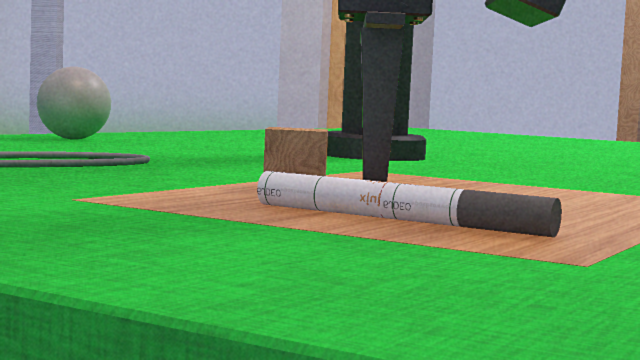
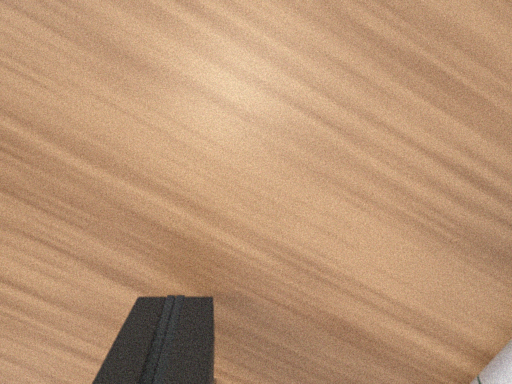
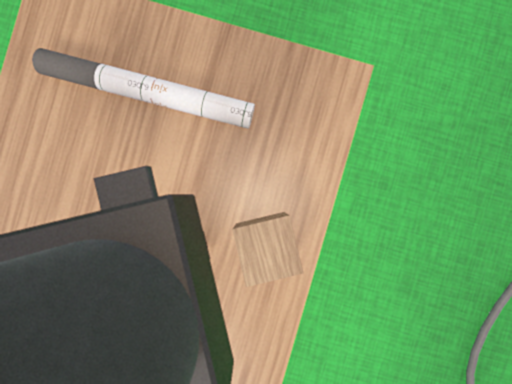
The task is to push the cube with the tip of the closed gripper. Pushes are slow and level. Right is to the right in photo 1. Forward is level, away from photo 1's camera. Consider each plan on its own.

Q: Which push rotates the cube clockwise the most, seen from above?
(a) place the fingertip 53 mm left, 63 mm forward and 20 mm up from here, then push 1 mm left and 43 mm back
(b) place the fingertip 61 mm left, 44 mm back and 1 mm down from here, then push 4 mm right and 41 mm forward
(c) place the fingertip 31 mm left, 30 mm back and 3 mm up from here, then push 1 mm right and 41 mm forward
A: (b)

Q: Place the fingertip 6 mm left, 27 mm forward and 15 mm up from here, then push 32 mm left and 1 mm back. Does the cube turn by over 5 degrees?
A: Yes.

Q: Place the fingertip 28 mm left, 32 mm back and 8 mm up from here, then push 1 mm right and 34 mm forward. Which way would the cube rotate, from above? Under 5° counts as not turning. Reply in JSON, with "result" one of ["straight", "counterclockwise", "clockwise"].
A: {"result": "counterclockwise"}

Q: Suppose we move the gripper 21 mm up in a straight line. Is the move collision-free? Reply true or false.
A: true

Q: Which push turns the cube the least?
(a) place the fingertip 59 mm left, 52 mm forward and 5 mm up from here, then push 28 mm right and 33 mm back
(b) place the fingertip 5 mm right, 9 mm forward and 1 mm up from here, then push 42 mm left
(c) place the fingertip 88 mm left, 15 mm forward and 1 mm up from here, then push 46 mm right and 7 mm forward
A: (b)

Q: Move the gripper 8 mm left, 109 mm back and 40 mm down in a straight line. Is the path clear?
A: No

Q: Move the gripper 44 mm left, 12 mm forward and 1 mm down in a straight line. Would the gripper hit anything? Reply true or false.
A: true
